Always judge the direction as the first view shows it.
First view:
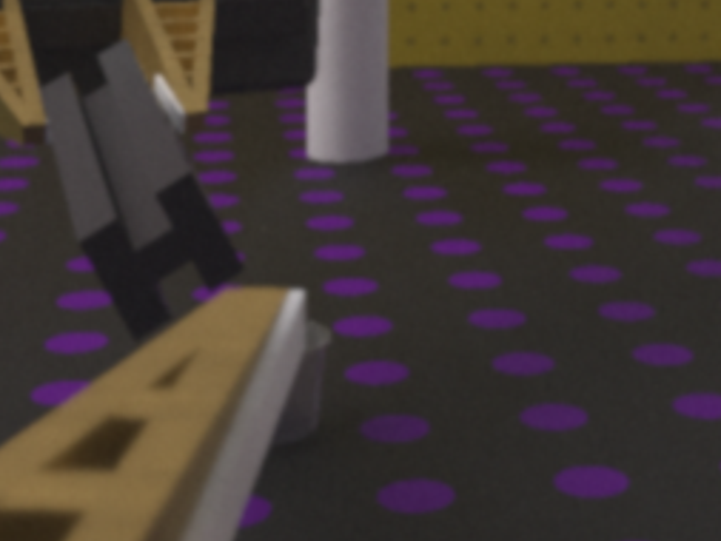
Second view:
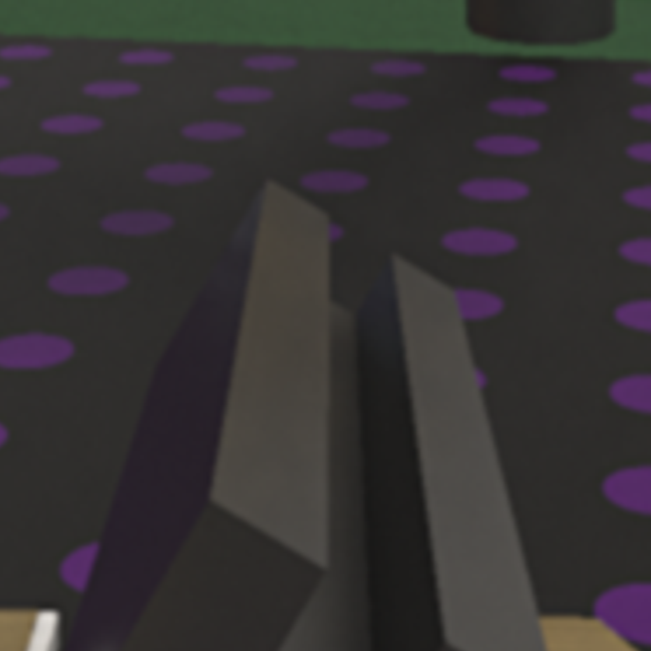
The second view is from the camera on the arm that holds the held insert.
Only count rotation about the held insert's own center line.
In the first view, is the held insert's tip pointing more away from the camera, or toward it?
toward
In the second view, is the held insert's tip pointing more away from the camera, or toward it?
away
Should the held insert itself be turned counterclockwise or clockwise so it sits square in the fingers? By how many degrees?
30° clockwise
